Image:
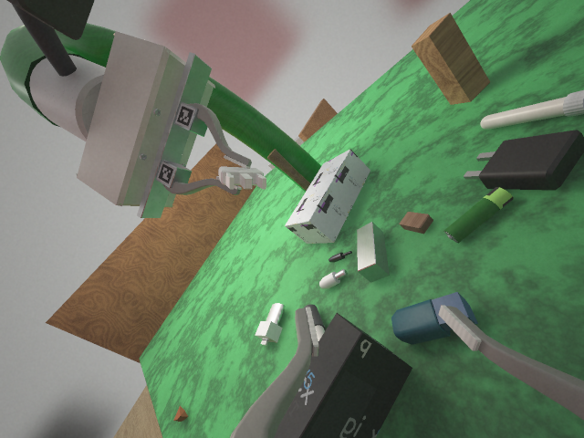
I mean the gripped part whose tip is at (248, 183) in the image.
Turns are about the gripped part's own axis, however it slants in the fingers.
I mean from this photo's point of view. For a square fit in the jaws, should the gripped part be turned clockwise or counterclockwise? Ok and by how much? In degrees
Clockwise, 20.5°
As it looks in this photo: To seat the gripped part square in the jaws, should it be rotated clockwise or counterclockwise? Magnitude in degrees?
Clockwise, 20.5°
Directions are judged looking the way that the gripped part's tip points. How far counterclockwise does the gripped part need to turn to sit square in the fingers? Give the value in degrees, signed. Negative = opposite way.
20.5
